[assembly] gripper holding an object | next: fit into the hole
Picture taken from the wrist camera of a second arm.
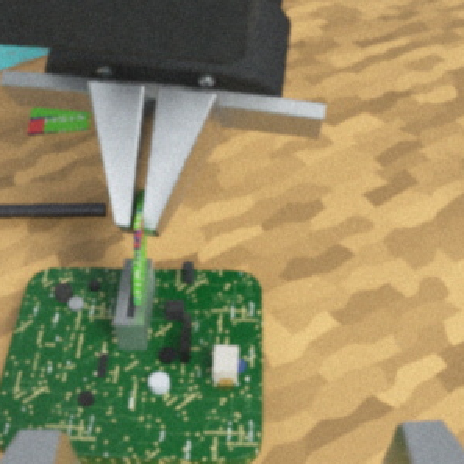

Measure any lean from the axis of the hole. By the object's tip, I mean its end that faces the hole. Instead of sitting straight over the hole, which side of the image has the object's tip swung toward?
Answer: Left
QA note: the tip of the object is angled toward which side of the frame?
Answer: Left
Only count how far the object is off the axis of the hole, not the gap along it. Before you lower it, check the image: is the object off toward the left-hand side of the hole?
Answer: No
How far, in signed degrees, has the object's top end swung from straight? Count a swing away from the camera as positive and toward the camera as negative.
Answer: +6°
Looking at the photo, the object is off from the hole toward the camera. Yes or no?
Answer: No
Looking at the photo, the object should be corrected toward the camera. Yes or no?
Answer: Yes
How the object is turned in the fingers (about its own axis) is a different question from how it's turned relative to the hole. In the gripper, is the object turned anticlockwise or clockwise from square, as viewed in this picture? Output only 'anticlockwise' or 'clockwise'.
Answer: anticlockwise
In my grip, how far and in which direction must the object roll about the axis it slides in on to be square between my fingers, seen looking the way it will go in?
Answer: 7° clockwise
